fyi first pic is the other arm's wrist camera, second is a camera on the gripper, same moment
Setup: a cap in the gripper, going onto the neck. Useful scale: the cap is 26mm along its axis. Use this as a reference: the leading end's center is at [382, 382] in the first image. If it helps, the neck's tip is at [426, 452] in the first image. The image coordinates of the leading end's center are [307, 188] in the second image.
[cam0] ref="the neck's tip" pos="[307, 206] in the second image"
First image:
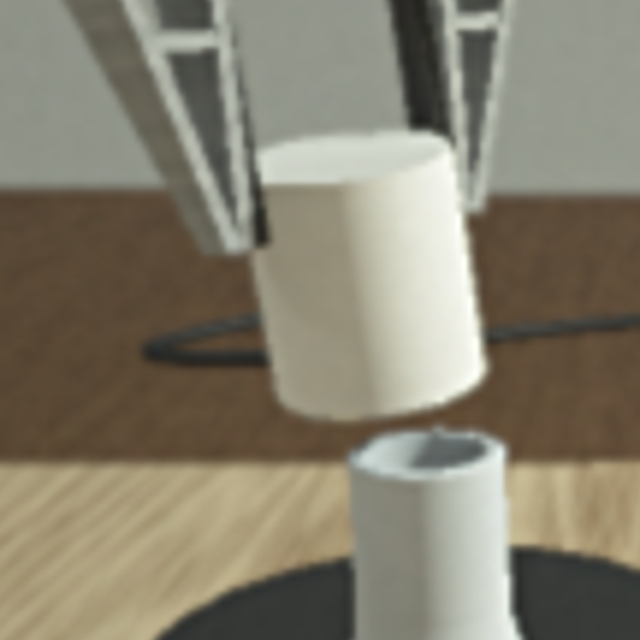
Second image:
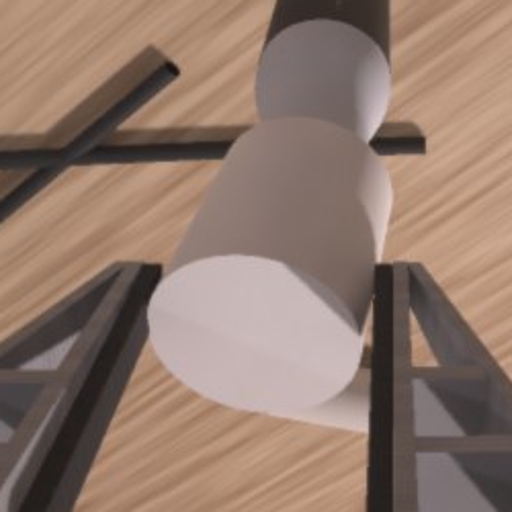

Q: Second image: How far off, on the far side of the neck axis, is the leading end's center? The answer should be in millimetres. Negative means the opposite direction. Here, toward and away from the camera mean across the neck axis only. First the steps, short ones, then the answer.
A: The second image: leading end at [307, 188], neck at [307, 206]
The first image: leading end at [382, 382], neck at [426, 452]
Let g be the gap along the axis, d the offset away from the second image's camera, and s the offset to the right in the second image
s ≈ -0.3 mm
In the second image it looks -2.3 mm out along the axis: 0.61 g + 0.79 d = -2.3
In the first image it looks 8.1 mm out along the axis: 0.95 g - 0.25 d + 0.15 s = 8.1
Solving: g = 6.5 mm, d = -7.9 mm
Answer: -7.9
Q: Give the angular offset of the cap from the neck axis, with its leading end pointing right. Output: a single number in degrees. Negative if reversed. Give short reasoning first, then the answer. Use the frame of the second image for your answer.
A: Leading end at [307, 188]
20 mm back along its center line: [268, 296]
If it were straight, that would be at [292, 296]
The difference has a component of 23.4 px left
At about 9.24 px/mm, that's 23.4 / 9.24 = 2.5 mm
Its tail end leans asin(2.5 / 20) = 7° that way, so its leading end points right
Answer: 7
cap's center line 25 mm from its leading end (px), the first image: [346, 166]
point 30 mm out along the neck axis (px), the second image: [284, 373]
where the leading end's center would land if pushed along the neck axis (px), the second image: [311, 160]
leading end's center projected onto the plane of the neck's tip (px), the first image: [385, 437]
